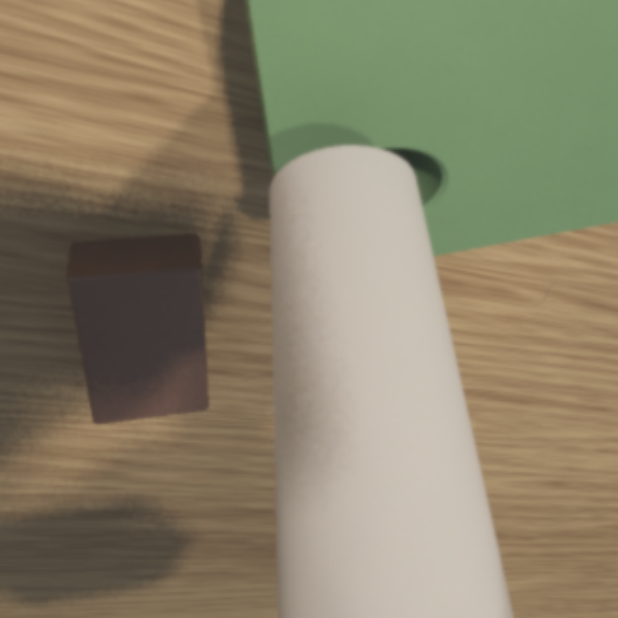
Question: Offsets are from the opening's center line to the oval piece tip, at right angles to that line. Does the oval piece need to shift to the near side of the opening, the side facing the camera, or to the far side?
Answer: far

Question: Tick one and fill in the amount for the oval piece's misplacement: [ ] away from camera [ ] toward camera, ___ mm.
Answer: Toward camera, 14.2 mm

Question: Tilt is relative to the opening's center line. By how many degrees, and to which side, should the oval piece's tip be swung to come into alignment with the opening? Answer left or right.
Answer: 6 degrees, left

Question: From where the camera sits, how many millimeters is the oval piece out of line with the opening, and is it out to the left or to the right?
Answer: 6.0 mm, to the left
